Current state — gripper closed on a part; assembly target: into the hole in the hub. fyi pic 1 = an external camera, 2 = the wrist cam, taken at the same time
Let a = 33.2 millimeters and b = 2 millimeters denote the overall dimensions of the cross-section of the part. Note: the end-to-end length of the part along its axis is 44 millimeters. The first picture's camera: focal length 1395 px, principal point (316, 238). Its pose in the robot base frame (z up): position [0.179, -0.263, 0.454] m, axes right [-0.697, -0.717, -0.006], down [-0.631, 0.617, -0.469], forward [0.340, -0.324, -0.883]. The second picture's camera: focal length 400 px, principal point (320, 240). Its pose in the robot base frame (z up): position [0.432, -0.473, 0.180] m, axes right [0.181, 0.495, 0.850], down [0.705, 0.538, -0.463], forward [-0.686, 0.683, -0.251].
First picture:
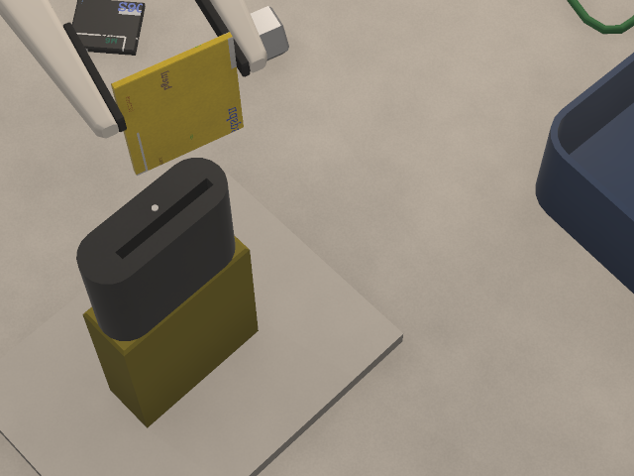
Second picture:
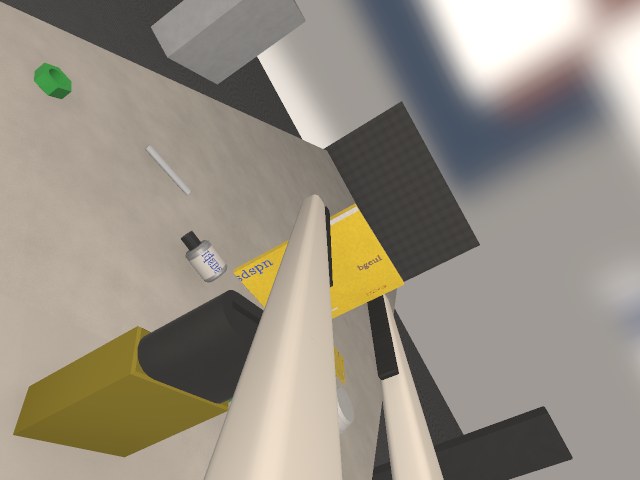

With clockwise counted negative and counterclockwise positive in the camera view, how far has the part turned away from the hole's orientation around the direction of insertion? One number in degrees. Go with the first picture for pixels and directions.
-16.3°
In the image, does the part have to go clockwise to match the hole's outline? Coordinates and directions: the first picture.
No.
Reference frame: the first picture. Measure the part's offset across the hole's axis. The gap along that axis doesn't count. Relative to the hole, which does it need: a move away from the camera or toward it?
toward
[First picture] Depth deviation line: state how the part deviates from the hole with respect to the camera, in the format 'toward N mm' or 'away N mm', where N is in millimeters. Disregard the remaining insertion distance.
away 14 mm
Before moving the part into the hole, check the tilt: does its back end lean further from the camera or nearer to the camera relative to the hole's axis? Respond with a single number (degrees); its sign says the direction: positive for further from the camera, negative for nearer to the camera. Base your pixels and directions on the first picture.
-0.6
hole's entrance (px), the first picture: (165, 218)
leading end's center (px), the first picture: (189, 149)
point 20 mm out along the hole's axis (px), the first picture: (157, 182)
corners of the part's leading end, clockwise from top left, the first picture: (133, 170), (240, 122), (243, 127), (136, 176)
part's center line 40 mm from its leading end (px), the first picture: (173, 68)
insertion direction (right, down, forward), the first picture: [0.01, 0.47, 0.88]
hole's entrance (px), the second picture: (261, 323)
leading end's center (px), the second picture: (264, 305)
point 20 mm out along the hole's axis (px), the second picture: (306, 301)
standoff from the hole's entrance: 12 mm
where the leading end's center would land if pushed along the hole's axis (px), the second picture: (235, 320)
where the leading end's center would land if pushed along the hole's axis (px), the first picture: (192, 170)
